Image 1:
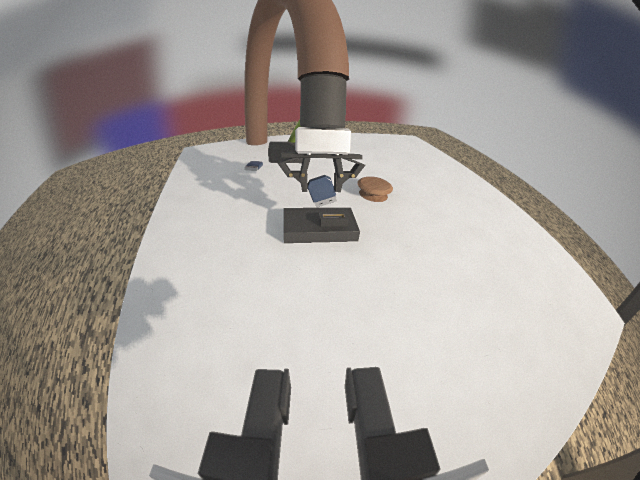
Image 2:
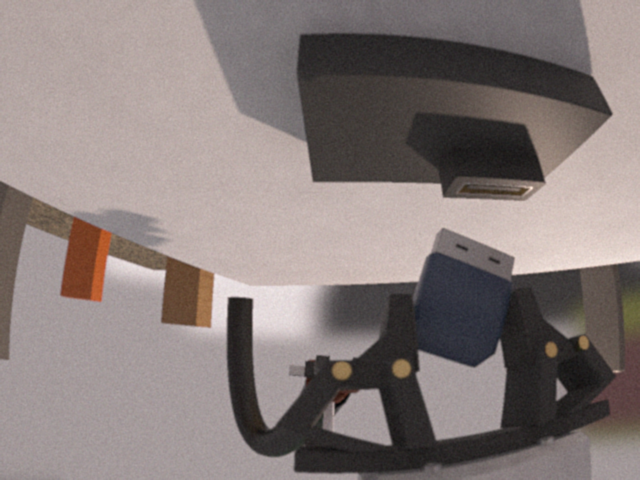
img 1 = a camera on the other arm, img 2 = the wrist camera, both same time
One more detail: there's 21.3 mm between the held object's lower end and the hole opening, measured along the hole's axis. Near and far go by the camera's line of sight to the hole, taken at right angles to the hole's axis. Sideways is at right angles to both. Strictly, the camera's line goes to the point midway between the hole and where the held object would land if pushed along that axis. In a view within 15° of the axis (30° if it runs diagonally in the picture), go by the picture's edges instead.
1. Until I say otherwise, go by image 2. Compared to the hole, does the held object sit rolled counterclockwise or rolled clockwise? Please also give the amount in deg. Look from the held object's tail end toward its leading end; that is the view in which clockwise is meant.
clockwise, 1°

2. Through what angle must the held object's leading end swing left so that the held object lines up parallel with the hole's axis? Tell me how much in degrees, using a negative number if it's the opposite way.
18
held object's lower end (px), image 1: [326, 203]
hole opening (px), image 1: [333, 215]
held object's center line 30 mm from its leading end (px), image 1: [319, 184]
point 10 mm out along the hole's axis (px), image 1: [334, 209]
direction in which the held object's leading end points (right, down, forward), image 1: [0.32, 0.70, 0.64]
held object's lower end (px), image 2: [476, 245]
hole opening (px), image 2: [495, 190]
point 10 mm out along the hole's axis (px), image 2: [500, 215]
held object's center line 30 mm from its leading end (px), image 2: [453, 330]
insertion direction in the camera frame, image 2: [0.01, -0.96, 0.29]
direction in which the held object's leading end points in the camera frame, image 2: [0.37, -0.89, 0.25]
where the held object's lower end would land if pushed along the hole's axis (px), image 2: [467, 189]
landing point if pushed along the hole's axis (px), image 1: [325, 216]

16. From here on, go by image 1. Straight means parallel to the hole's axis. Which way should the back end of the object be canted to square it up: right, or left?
It should be canted right.

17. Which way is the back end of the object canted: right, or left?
It's canted left.
